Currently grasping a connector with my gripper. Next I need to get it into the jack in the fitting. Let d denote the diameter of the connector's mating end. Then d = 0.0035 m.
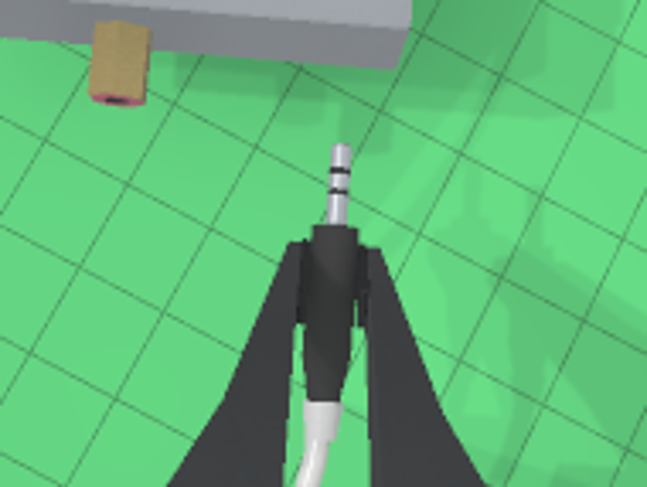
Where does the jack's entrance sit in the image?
(116, 100)

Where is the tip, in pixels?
(341, 144)

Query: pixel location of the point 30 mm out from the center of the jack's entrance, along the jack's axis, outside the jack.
(96, 280)

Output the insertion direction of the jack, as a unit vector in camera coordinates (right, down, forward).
[0.06, -0.98, 0.19]

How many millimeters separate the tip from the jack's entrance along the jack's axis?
5 mm

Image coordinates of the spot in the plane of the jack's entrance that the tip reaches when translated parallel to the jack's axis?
(343, 116)

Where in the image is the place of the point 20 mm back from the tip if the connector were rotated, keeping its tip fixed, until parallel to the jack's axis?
(333, 264)

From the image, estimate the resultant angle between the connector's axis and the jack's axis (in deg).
0
